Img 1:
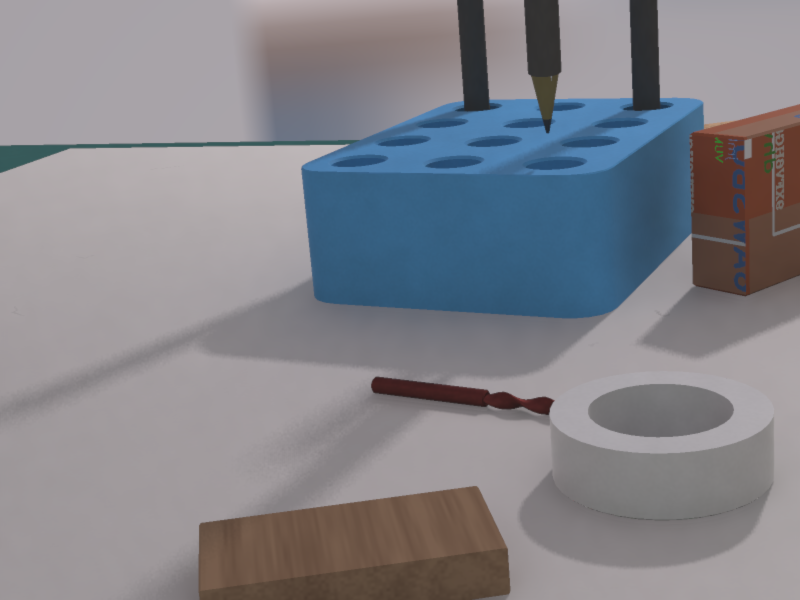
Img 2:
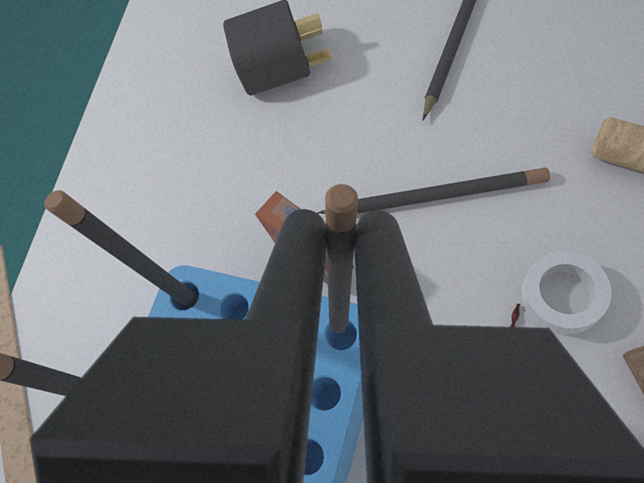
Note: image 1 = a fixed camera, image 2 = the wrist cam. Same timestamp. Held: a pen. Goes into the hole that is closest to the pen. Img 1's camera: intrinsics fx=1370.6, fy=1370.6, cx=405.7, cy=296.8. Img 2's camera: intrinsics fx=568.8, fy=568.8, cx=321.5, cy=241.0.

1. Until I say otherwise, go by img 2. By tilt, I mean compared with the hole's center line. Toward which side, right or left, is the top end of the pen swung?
right

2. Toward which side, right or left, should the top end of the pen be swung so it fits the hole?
left

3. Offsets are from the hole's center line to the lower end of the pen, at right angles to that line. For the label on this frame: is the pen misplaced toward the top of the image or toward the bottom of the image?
Bottom

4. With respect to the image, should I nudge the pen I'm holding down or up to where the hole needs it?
up
